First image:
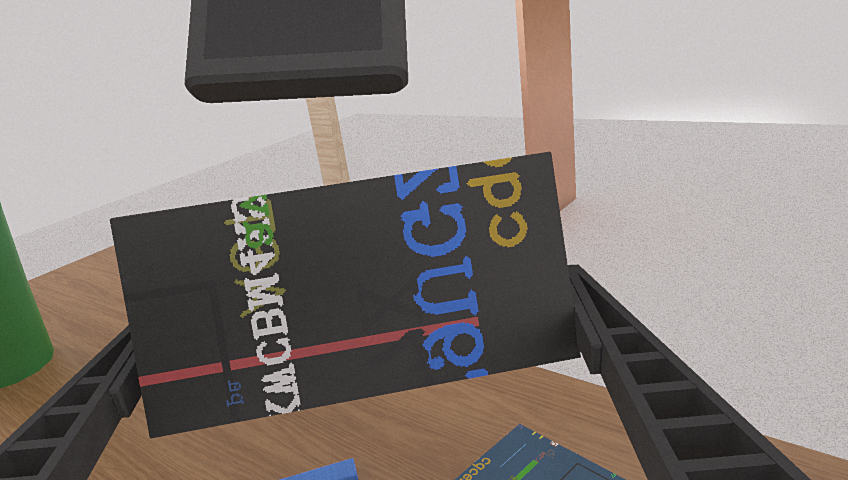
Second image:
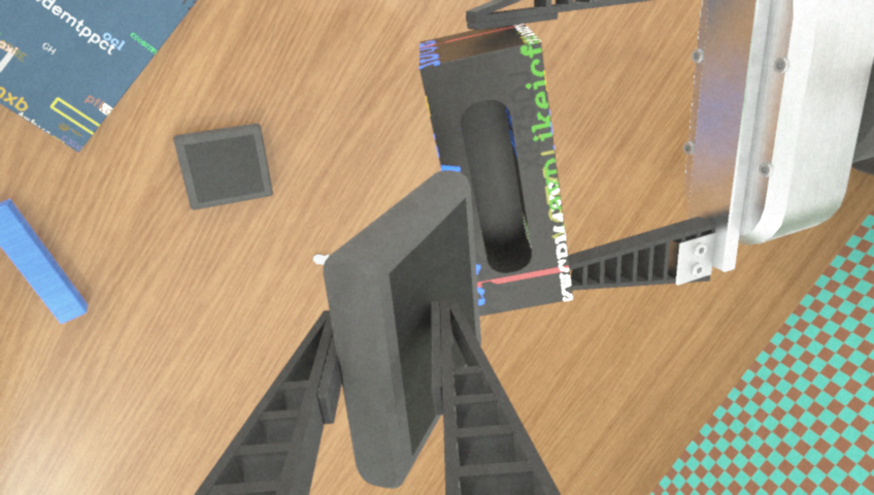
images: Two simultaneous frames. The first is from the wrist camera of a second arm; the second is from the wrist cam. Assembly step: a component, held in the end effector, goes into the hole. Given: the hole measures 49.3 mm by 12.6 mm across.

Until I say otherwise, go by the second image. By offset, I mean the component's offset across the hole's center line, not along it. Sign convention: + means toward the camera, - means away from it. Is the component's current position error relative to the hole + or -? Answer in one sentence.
The error is -.
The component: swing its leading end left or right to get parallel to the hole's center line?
left
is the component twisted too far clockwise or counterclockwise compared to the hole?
clockwise
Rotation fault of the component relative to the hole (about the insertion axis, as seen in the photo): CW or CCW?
CW
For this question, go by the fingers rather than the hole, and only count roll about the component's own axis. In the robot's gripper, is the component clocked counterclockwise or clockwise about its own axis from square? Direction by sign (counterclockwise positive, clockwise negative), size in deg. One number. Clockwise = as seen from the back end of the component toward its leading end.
-1
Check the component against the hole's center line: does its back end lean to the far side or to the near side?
near side
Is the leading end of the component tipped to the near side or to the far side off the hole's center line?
far side
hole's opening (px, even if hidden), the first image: (344, 187)
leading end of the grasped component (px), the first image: (297, 89)
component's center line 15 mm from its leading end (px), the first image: (298, 28)
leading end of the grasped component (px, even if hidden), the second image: (457, 264)
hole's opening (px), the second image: (498, 192)
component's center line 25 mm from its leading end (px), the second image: (418, 313)
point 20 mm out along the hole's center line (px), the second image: (507, 225)
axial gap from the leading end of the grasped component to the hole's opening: 22.6 mm
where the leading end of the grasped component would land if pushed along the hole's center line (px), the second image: (453, 223)
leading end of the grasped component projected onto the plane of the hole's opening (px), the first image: (315, 195)
